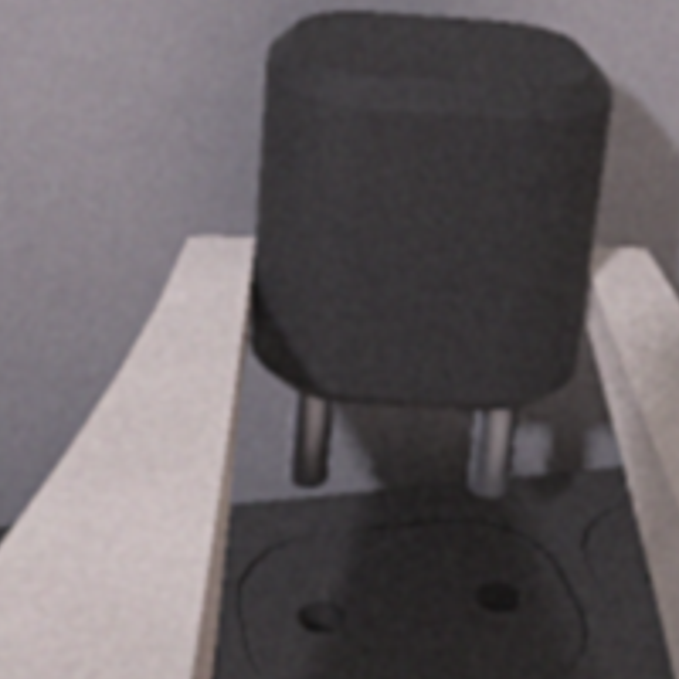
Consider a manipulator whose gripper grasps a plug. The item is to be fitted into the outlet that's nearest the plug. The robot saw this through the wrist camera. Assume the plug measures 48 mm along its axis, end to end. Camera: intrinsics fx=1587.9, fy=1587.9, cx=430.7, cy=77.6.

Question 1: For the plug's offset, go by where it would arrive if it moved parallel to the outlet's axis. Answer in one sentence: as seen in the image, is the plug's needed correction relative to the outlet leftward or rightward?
Its needed correction is rightward.
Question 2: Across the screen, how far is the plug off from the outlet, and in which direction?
2.0 mm to the left
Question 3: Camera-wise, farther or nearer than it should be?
Farther
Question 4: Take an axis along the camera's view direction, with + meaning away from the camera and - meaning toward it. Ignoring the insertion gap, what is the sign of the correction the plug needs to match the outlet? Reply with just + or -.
-
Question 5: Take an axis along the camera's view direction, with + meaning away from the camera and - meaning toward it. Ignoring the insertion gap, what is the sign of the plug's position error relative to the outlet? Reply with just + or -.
+
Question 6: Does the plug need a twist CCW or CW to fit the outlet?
It needs an 11° twist CCW.
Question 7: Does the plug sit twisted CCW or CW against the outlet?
It sits twisted 11° CW.
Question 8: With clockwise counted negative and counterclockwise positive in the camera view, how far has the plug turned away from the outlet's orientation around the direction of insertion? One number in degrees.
-11°
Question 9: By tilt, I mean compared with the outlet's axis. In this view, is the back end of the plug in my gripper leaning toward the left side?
No
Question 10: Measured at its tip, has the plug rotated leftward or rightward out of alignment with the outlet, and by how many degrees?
Leftward, 2°
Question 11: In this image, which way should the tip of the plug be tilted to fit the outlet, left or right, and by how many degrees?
Right, 2 degrees
